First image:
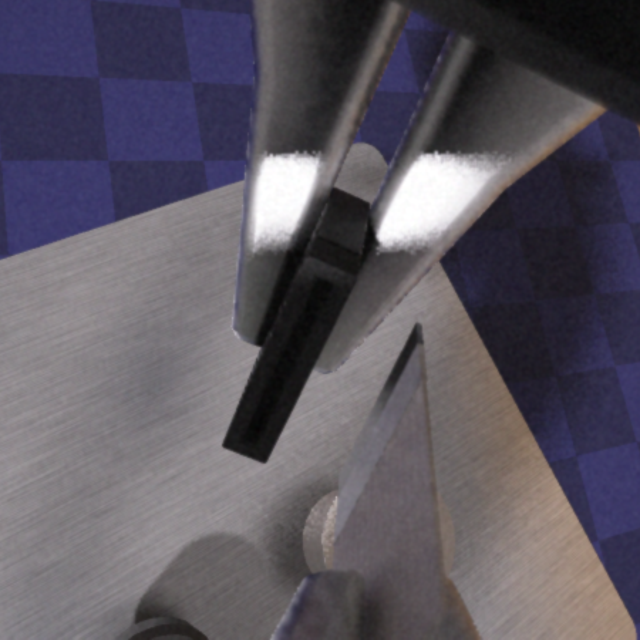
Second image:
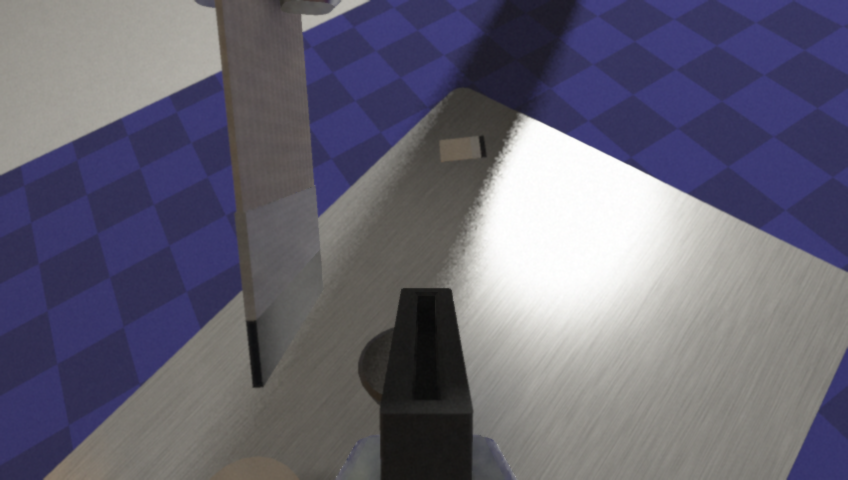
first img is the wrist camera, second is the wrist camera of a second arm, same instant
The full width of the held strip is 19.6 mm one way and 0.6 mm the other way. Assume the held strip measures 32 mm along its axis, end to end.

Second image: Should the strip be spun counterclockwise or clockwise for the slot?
Clockwise

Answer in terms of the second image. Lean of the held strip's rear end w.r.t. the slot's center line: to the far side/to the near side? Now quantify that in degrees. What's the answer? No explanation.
0 degrees
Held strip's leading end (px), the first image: (378, 402)
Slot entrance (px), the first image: (285, 367)
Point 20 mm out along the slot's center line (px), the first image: (239, 509)
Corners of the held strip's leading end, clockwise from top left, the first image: (415, 323), (420, 326), (345, 472), (340, 471)
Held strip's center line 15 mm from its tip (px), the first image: (376, 510)
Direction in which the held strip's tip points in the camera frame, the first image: [0.01, -0.43, 0.90]
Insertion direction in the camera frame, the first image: [0.04, -0.41, 0.91]
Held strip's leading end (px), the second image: (297, 326)
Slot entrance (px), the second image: (426, 331)
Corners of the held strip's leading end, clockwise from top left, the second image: (316, 290), (322, 290), (264, 385), (254, 386)
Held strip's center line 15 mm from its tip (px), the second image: (279, 125)
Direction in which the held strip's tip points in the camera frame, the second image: [0.04, 0.99, 0.17]
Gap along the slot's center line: 0.0008 m
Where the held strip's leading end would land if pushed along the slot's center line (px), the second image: (297, 335)
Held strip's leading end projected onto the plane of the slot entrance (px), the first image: (378, 398)
